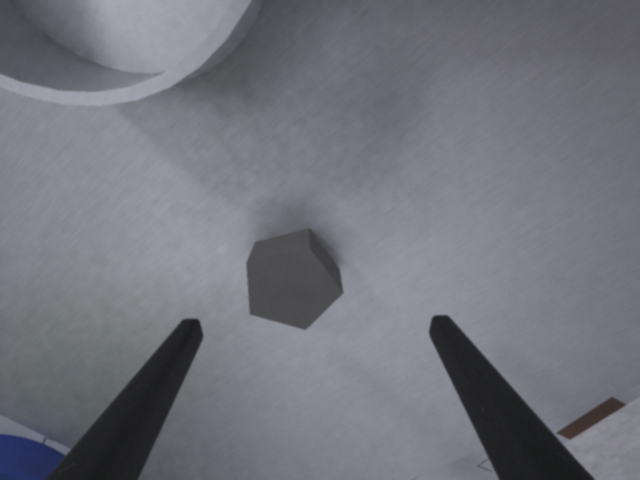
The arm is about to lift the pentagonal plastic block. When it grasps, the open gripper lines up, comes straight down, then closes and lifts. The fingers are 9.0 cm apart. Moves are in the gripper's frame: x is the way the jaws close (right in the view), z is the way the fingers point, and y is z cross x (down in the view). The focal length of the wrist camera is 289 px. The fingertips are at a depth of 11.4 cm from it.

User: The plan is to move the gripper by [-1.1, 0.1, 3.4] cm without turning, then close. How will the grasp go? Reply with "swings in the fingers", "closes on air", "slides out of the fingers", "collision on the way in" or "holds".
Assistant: holds

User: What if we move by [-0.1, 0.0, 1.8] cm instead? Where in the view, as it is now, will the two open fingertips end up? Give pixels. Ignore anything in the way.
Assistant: [214, 300] and [414, 297]
